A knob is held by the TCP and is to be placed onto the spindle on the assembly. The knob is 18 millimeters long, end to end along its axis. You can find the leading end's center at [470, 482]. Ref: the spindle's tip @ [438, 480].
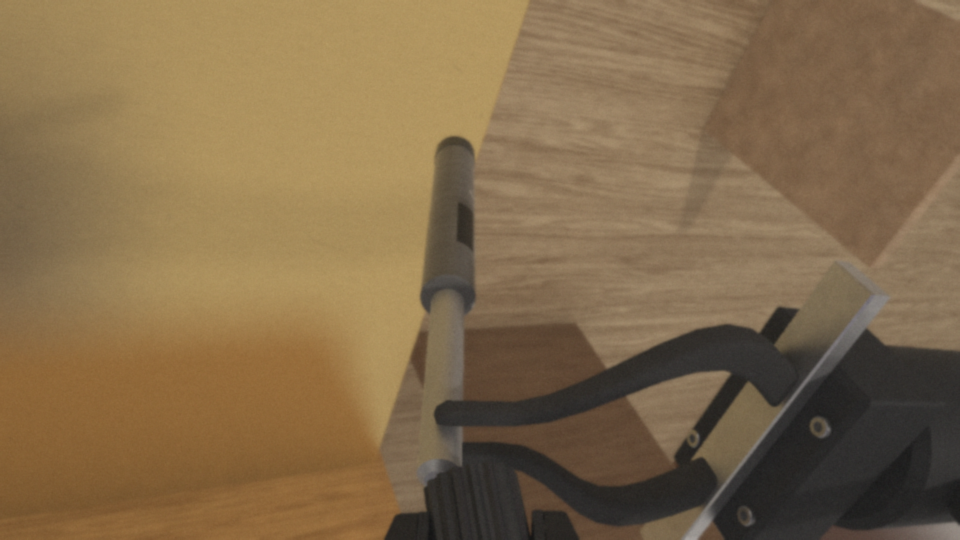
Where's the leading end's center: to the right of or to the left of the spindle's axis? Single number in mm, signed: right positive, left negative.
6.0
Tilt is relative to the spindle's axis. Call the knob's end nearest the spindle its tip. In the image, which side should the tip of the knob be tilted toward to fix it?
Right
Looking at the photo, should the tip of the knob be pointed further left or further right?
It should be pointed further right.
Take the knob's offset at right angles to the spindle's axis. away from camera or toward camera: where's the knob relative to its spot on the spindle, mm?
toward camera, 6.2 mm
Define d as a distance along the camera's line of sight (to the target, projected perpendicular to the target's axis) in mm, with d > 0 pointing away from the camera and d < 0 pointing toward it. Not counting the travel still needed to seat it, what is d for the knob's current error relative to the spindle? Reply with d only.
-6.2
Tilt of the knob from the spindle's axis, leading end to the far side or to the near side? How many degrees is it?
18 degrees to the near side
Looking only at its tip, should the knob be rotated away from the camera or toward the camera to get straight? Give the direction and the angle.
Away from the camera, 18°
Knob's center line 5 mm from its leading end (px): [475, 509]
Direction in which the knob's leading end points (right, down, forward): [-0.18, -0.76, 0.62]
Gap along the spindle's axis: 5.5 mm
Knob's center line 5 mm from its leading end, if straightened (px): [470, 505]
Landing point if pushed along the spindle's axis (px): [470, 459]
